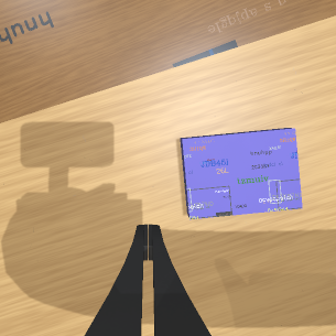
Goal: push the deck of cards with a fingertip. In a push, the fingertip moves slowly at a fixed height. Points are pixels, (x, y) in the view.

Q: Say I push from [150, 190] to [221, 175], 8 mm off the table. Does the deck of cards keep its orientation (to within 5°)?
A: Yes.
